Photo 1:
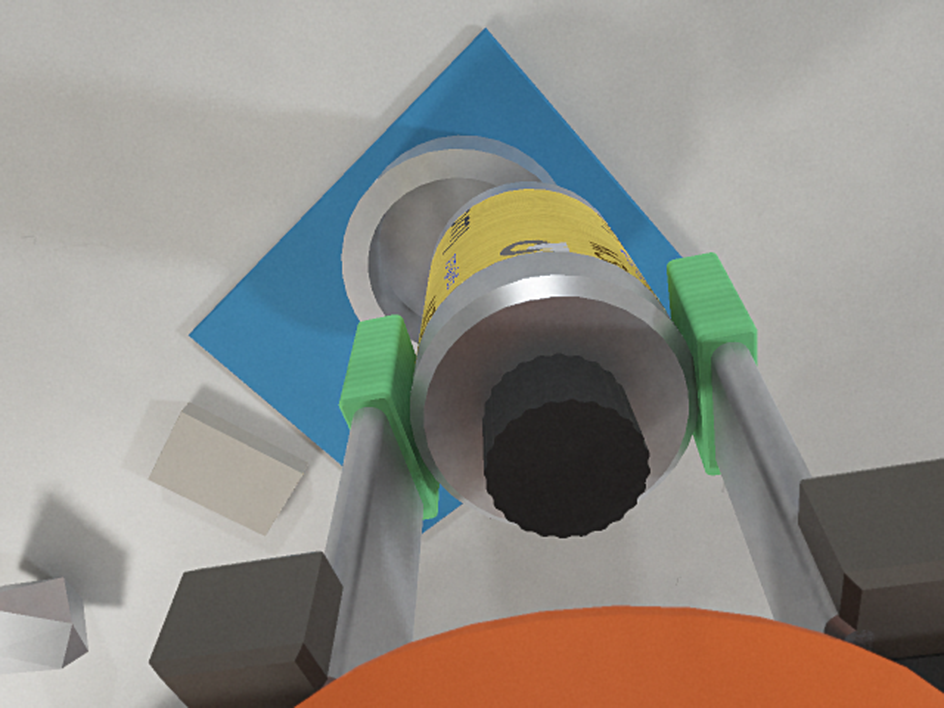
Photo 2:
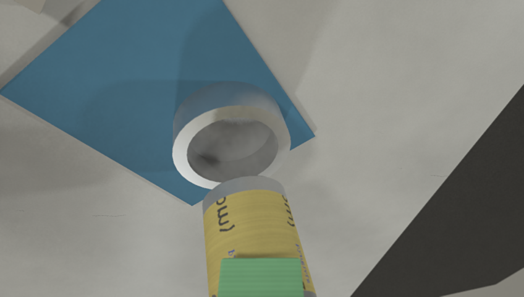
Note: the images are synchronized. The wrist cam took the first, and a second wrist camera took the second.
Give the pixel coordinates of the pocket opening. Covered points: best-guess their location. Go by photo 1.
(460, 271)
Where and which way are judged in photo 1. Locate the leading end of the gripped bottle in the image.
(524, 273)
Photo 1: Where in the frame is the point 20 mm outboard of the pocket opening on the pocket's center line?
(453, 303)
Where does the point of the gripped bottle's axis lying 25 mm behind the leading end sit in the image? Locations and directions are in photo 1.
(534, 319)
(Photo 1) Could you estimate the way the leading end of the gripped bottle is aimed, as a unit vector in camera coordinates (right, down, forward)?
[0.00, -0.42, 0.91]
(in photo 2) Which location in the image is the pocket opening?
(233, 153)
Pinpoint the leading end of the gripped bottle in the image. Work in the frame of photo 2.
(243, 197)
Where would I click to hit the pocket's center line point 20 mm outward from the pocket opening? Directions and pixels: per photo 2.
(240, 187)
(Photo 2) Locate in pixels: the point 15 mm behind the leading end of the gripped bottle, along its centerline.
(249, 226)
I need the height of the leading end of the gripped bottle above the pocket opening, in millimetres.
15
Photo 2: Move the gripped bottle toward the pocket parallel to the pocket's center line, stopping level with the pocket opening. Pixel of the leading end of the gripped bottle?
(239, 173)
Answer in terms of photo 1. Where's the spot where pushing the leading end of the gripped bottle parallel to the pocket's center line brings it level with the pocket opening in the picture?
(523, 251)
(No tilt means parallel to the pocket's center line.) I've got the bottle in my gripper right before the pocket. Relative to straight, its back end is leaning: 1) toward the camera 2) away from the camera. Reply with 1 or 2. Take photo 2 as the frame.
2
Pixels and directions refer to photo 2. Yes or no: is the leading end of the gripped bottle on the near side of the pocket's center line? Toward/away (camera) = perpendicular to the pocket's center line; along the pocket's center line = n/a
No
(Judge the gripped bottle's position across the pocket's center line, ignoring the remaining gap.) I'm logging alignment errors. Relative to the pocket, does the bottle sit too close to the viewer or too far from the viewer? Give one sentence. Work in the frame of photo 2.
It sits too far from the viewer.
